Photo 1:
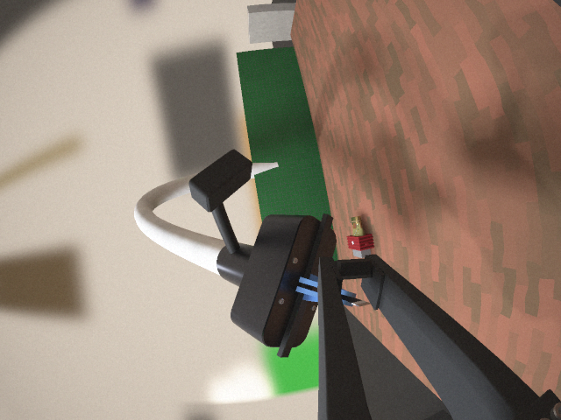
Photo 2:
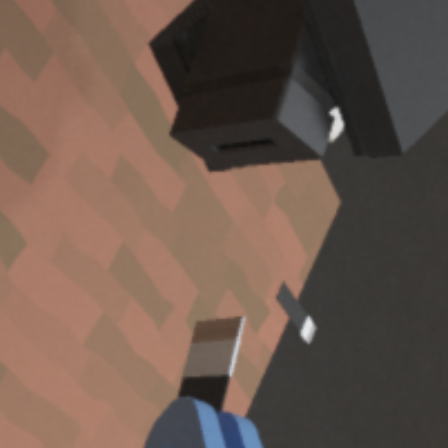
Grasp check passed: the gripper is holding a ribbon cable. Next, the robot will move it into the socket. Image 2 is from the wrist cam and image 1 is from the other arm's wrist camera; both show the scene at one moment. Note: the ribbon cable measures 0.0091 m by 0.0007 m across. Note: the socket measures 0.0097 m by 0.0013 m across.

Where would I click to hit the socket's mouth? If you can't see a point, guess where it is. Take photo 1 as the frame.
(343, 270)
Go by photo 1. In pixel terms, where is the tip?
(364, 304)
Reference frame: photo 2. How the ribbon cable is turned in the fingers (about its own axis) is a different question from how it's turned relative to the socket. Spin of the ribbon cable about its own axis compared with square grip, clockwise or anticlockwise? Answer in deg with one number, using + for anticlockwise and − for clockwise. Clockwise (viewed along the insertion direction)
-24
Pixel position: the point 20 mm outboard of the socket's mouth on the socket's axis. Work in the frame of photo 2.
(193, 298)
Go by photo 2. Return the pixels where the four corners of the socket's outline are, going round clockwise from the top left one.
(211, 147), (269, 140), (276, 145), (218, 151)
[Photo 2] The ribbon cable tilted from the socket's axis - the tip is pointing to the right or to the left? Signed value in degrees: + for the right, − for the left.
-3
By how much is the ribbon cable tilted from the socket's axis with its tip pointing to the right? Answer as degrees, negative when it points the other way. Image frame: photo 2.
-3
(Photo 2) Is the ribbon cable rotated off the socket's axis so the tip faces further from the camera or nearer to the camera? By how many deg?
further, 15°
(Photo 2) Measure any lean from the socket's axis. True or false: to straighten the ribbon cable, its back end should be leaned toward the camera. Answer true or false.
false
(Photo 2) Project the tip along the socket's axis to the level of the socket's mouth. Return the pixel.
(250, 225)
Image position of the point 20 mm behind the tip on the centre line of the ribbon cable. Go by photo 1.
(350, 299)
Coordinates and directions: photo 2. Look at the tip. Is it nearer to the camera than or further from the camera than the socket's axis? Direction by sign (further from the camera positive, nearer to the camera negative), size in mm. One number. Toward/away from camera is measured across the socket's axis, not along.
29.2
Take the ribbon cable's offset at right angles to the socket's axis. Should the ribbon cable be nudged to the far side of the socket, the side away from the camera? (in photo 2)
No
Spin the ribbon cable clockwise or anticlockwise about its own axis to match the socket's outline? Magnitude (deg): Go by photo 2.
anticlockwise, 5°
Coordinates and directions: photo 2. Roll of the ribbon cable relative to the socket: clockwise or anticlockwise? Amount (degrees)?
clockwise, 5°
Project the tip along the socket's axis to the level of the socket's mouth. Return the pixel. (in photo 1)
(373, 307)
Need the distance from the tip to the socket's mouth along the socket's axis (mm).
16.0 mm
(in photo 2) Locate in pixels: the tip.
(220, 319)
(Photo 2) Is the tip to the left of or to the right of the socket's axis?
right
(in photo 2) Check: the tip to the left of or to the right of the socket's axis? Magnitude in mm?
right, 4.4 mm
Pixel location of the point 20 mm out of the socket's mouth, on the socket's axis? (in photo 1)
(335, 271)
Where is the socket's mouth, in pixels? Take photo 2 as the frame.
(242, 146)
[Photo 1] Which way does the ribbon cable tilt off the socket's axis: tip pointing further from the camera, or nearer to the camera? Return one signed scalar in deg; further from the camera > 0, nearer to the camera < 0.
14
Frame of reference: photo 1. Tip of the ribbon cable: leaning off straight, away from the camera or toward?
Away
